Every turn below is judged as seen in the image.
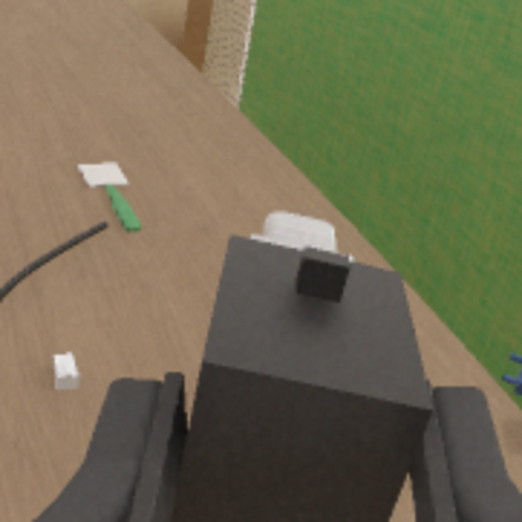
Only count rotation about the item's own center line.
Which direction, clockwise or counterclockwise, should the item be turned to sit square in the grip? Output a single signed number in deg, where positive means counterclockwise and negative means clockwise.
12.3
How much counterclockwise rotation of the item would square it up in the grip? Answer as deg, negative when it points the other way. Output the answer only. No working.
12.3
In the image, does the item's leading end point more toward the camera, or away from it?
Away
